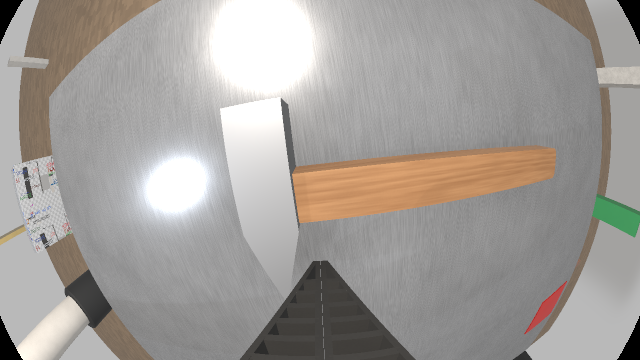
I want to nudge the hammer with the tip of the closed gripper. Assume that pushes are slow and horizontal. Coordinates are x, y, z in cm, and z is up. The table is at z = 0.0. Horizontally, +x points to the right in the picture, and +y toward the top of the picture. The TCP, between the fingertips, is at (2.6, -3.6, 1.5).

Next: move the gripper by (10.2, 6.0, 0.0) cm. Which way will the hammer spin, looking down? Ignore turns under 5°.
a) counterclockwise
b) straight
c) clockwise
a

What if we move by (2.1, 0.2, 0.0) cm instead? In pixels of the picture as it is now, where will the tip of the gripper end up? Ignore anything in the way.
(354, 266)

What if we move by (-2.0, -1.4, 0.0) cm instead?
(290, 286)

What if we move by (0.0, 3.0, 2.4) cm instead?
(321, 249)
